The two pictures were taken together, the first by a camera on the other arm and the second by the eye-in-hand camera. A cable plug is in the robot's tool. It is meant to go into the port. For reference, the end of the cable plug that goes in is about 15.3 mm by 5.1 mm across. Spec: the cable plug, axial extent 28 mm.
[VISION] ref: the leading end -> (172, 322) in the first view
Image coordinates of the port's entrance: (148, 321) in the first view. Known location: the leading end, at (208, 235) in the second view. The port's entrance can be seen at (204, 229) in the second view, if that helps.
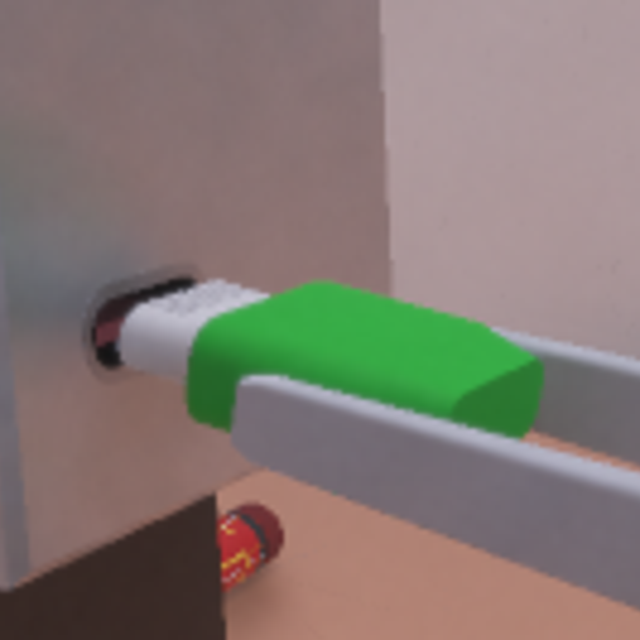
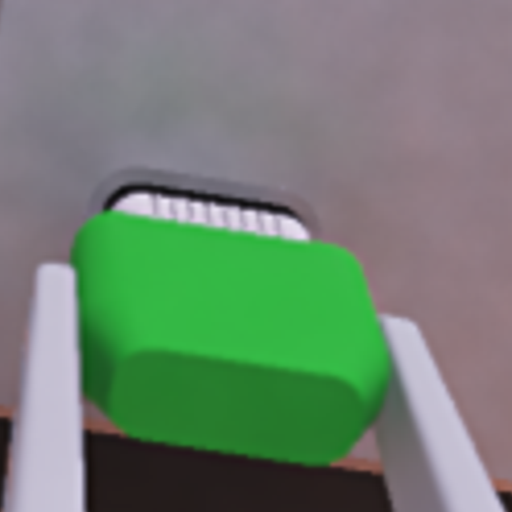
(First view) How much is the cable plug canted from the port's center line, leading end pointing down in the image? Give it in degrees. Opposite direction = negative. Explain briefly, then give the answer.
Leading end at (172, 322)
20 mm back along its center line: (392, 387)
If it were straight, that would be at (396, 334)
The difference has a component of 52.8 px down in the image
At about 13.43 px/mm, that's 52.8 / 13.43 = 3.9 mm
Its tail end leans asin(3.9 / 20) = 11° that way, so its leading end points up in the image
So: -11

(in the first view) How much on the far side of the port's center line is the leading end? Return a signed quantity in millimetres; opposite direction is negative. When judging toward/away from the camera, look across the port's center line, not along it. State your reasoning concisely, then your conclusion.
The first view: leading end at (172, 322), port at (148, 321)
The second view: leading end at (208, 235), port at (204, 229)
Let g be the gap along the axis, d the offset away from the first view's camera, and s the offset downward in the first view
s ≈ 0.0 mm
In the first view it looks 1.9 mm out along the axis: 0.83 g + 0.56 d = 1.9
In the second view it looks 0.1 mm across the axis (right is positive): 0.63 d - 0.78 s = 0.1
Solving: g = 2.2 mm, d = 0.2 mm
So: 0.2
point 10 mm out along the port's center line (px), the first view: (255, 327)
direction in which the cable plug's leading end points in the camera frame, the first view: [-0.81, -0.28, 0.51]
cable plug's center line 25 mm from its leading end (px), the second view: (232, 383)
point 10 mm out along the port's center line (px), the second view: (219, 256)
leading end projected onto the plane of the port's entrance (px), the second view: (204, 229)
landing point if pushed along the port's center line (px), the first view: (149, 321)

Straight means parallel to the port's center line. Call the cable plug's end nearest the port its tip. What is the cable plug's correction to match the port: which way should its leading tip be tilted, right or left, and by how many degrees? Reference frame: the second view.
Left, 3 degrees

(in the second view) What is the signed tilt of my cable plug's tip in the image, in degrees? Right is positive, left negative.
3°
